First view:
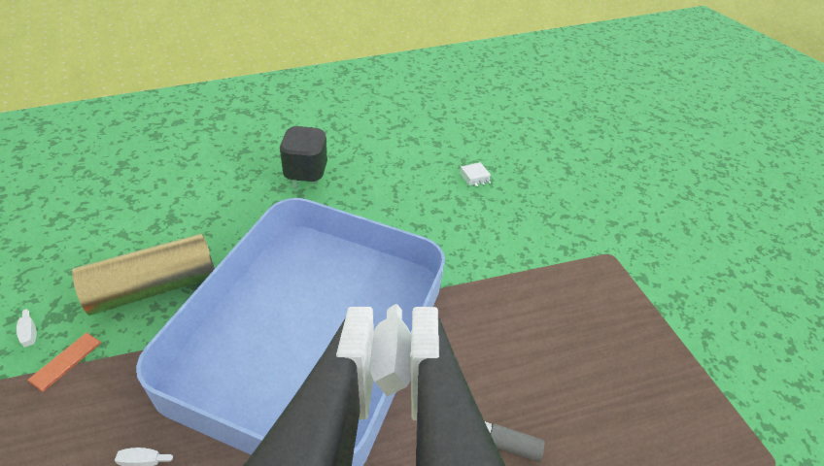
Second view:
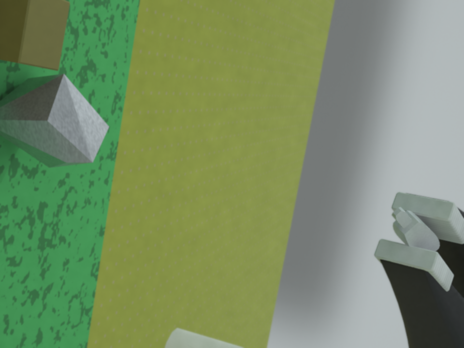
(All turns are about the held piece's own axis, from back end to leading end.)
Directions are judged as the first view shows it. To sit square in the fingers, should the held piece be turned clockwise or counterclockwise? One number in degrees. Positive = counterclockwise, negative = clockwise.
-31.4
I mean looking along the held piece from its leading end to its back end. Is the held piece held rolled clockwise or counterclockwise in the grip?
clockwise
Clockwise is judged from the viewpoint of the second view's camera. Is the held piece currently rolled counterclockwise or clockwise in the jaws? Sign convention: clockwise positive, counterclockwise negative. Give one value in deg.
31.4
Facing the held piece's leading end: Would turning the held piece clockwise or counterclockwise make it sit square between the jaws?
counterclockwise
